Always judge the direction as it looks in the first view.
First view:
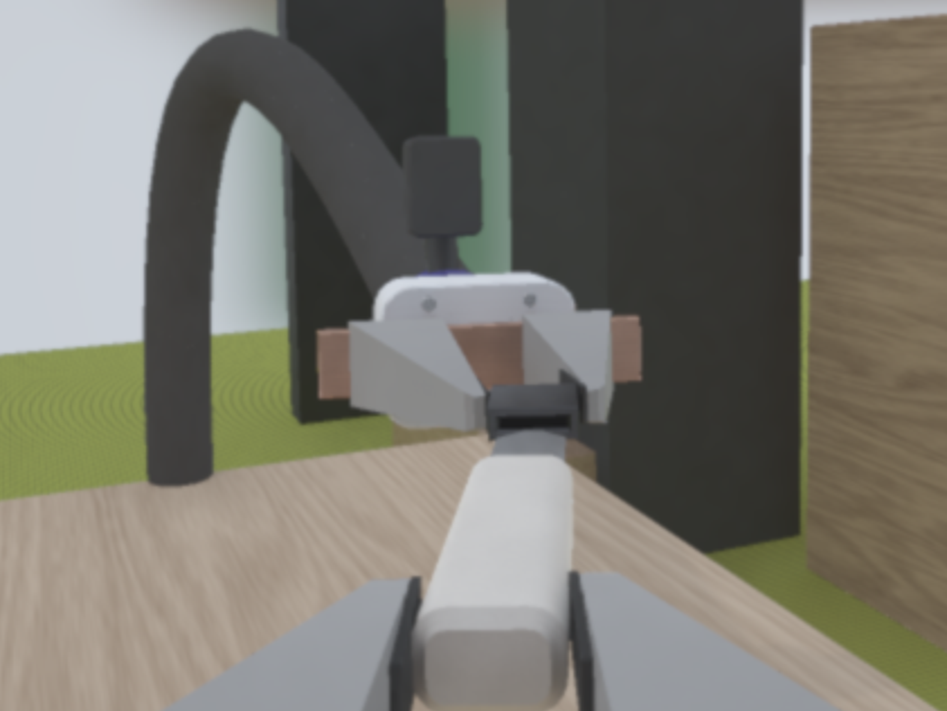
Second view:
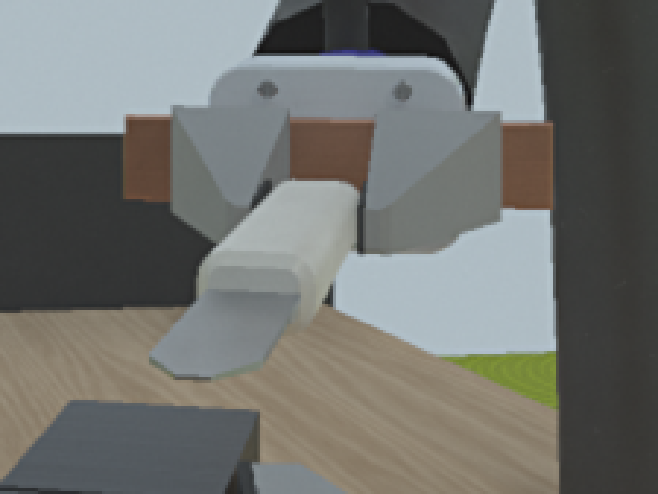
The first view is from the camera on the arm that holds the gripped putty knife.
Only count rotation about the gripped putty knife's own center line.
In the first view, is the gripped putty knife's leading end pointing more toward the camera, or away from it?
away
